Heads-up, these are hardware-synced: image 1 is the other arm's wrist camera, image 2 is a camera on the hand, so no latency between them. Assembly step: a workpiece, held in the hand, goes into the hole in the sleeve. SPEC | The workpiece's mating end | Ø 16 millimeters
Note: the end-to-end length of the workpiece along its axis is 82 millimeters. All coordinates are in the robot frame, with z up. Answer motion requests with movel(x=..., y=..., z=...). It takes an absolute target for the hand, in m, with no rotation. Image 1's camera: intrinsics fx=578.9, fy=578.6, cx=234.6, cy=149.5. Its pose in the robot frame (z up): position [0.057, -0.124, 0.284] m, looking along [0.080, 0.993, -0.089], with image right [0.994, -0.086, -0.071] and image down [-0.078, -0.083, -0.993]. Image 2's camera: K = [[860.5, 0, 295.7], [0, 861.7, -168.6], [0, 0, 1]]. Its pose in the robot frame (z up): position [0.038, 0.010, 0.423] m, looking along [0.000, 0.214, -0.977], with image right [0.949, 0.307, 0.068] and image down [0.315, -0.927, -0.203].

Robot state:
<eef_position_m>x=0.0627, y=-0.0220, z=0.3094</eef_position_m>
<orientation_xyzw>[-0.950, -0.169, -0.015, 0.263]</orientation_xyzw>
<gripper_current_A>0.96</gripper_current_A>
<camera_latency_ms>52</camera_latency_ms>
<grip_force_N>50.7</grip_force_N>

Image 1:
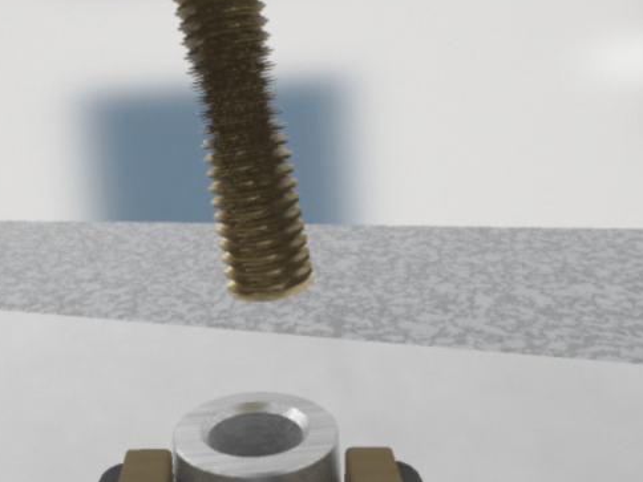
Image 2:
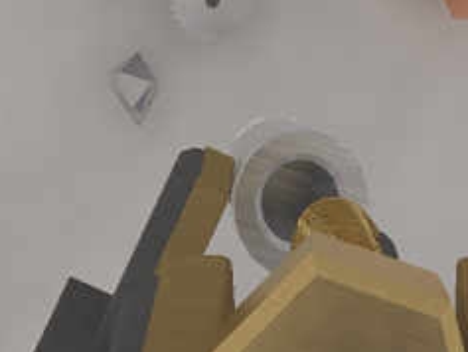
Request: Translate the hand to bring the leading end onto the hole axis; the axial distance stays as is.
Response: movel(x=0.0585, y=-0.0201, z=0.3093)
